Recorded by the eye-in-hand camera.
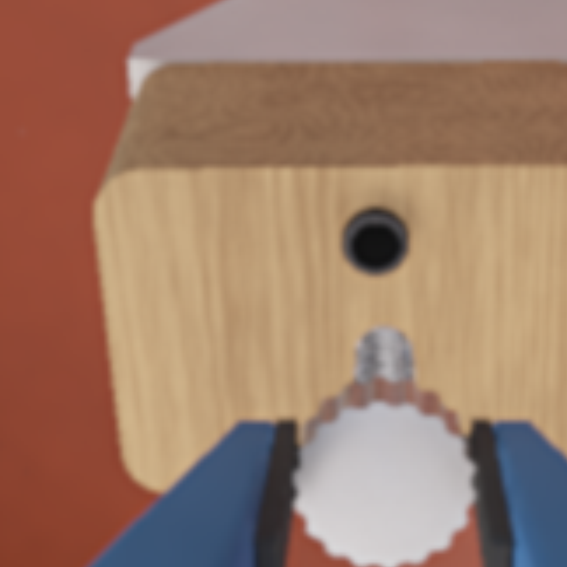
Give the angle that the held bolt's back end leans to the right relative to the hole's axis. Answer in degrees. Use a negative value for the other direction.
-1

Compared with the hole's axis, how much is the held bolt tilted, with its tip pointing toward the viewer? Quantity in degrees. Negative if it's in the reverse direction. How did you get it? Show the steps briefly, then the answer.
Tip at (384, 352)
30 mm back along its center line: (384, 438)
If it were straight, that would be at (393, 476)
The difference has a component of 36.4 px toward the viewer
At about 7.33 px/mm, that's 36.4 / 7.33 = 5.0 mm
Its back end leans asin(5.0 / 30) = 10° that way, so its tip points away from the viewer
Final answer: -10
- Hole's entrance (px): (375, 246)
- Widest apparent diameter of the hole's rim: 53 px
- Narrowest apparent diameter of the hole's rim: 49 px
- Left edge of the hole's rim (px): (349, 248)
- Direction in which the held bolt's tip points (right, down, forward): [0.00, -0.41, 0.91]
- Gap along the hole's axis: 34.8 mm
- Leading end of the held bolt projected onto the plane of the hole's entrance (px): (375, 246)
